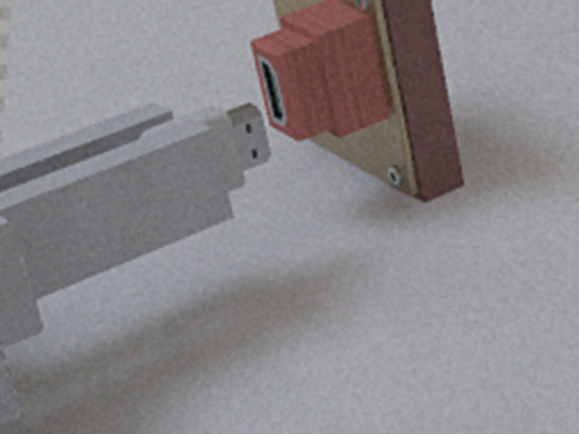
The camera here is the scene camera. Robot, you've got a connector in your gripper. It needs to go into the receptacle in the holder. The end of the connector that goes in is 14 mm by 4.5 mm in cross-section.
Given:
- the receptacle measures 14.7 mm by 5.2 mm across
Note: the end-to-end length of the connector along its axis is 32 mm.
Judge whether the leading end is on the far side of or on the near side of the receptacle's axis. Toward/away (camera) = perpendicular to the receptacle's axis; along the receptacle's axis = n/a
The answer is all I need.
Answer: Near side
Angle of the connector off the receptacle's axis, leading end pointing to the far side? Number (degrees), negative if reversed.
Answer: 4
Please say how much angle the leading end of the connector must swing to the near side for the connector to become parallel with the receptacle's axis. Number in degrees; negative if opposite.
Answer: 4
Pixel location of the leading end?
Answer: x=261, y=132
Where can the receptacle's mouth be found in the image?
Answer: x=273, y=92
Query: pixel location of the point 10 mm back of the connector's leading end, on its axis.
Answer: x=224, y=147
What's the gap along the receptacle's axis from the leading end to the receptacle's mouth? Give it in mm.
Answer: 12 mm
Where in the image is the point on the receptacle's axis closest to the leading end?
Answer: x=229, y=109
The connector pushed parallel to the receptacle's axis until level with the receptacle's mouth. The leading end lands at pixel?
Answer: x=305, y=115
